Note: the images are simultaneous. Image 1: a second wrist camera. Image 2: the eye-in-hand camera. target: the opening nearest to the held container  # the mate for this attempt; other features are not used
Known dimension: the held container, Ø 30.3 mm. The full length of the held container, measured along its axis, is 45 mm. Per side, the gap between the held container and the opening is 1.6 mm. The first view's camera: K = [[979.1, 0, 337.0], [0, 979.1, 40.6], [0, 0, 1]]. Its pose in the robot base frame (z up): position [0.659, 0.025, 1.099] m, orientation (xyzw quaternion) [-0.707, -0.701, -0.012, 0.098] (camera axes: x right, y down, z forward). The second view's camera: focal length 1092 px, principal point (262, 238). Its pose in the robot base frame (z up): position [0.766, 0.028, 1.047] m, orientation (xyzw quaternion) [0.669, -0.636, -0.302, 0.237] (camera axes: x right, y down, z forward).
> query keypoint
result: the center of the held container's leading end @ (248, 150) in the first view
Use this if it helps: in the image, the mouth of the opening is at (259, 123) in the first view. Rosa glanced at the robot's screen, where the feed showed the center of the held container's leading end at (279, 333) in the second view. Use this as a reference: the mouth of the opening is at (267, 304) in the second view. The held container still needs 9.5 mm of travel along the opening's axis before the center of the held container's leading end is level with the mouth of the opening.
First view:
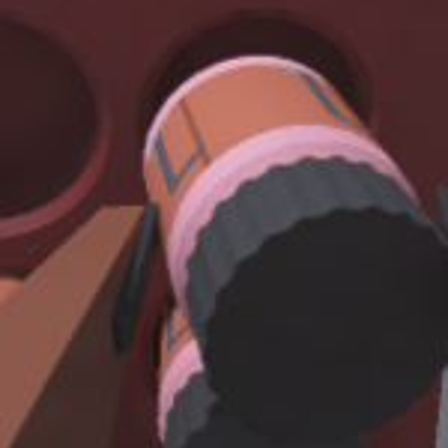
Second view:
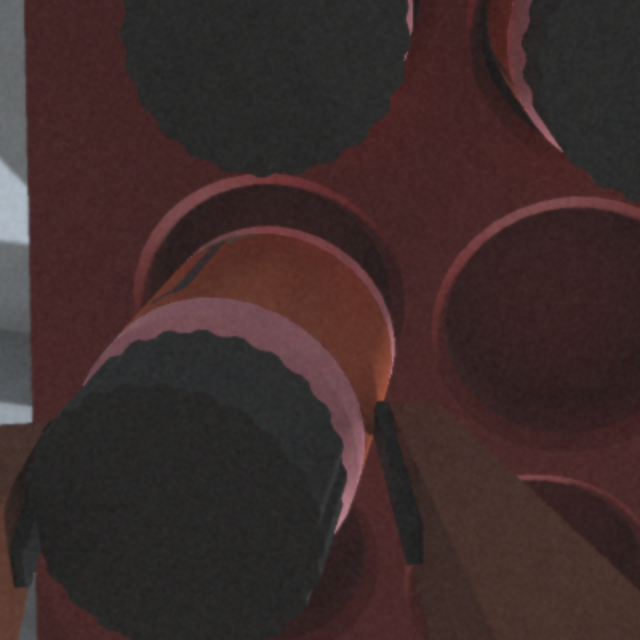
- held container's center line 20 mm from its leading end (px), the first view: (282, 216)
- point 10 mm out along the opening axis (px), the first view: (264, 151)
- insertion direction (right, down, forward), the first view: [-0.15, -0.32, 0.93]
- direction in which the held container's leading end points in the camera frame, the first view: [-0.29, -0.31, 0.90]
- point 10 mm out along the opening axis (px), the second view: (261, 334)
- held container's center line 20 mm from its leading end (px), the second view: (239, 403)
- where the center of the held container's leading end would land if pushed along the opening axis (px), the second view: (284, 305)
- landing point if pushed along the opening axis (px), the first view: (244, 124)

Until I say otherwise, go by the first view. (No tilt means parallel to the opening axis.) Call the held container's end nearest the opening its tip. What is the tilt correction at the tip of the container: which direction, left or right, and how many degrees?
Right, 9°

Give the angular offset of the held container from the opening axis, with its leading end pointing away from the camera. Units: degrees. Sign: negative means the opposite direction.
-1
